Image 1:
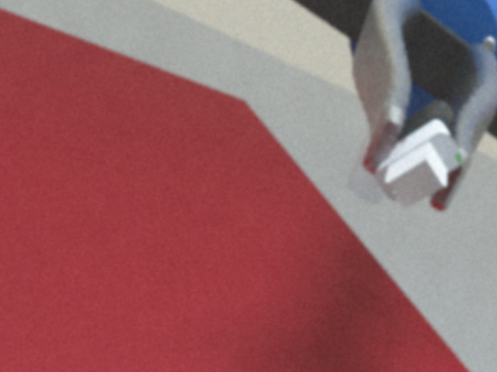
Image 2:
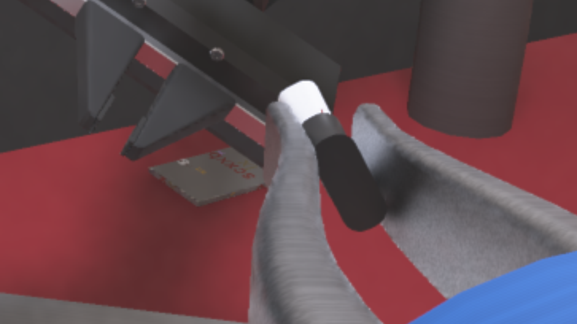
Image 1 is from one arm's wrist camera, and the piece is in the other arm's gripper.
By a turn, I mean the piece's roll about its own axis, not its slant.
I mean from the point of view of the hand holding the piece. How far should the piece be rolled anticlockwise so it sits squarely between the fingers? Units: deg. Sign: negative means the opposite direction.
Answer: -29
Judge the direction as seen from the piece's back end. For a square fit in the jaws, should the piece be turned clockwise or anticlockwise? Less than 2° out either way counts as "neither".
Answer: Clockwise
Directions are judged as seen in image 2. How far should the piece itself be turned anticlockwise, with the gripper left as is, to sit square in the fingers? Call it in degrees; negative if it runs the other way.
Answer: -29
